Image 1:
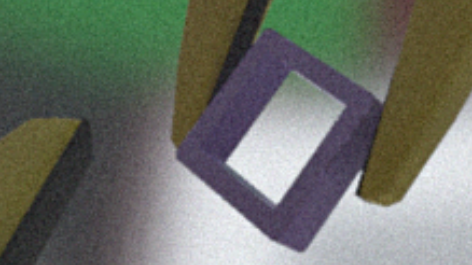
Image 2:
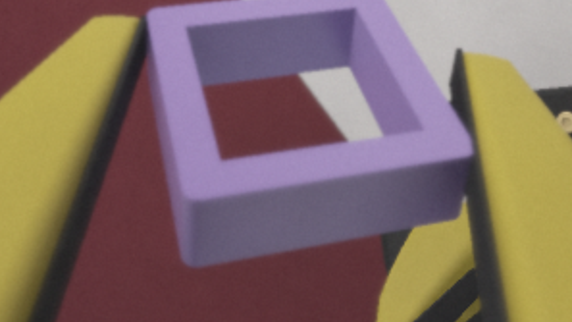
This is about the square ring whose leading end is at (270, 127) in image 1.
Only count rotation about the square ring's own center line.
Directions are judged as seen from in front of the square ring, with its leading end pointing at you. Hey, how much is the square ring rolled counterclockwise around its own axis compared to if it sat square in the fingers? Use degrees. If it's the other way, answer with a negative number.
-19

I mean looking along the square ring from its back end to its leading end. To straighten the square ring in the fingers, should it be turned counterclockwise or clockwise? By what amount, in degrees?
Clockwise, 19°

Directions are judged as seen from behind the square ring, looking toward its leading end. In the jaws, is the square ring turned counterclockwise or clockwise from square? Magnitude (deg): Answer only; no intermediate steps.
Counterclockwise, 19°
